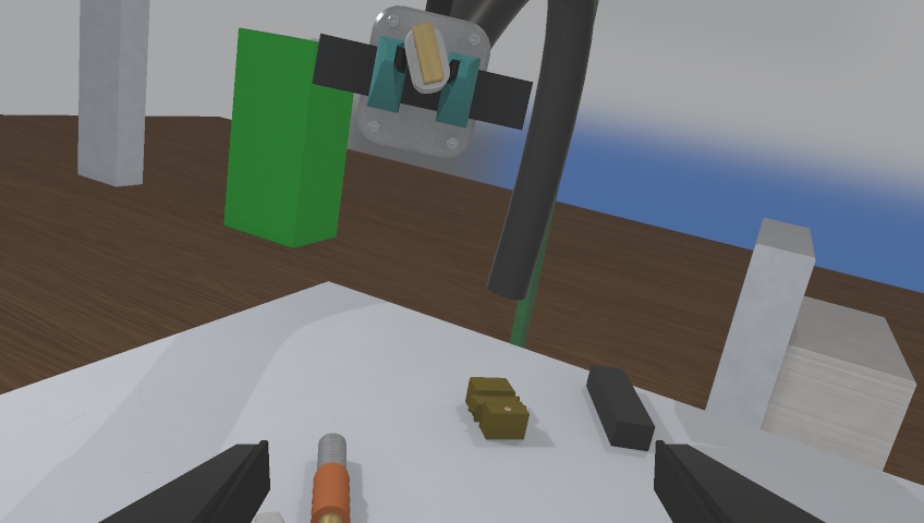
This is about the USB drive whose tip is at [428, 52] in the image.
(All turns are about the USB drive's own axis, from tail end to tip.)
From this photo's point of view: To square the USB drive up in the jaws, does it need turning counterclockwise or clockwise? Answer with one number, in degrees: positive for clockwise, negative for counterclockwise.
25
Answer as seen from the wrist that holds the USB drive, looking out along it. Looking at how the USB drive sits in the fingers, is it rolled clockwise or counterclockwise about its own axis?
clockwise
